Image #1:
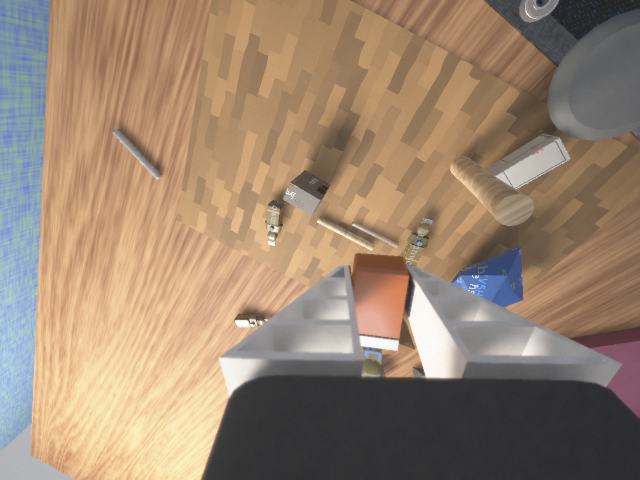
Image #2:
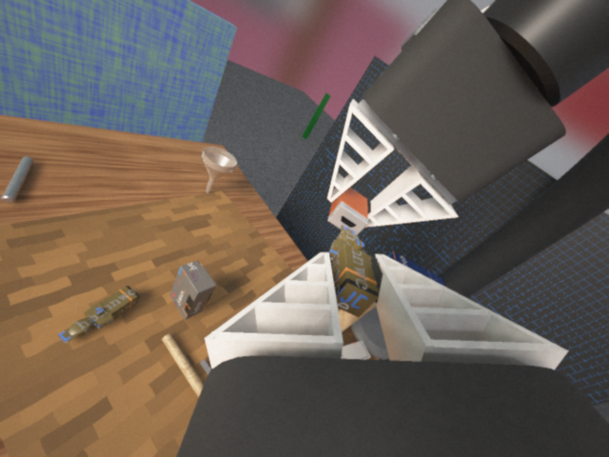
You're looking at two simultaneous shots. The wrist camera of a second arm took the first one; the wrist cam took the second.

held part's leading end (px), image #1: [371, 348]
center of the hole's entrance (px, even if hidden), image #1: [372, 336]
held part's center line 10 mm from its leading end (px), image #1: [371, 364]
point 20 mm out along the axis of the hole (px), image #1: [369, 365]
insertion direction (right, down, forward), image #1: [-0.01, -0.90, -0.43]
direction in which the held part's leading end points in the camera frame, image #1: [-0.09, -0.93, -0.37]
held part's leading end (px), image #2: [346, 229]
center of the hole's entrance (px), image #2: [347, 222]
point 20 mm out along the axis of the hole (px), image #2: [345, 238]
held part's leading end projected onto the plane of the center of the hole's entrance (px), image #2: [347, 222]
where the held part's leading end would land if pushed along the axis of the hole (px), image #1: [372, 335]
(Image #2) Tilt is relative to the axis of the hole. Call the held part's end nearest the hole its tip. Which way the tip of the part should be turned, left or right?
It should be turned to the right.
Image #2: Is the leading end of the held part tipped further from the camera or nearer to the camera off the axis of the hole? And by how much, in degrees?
0°
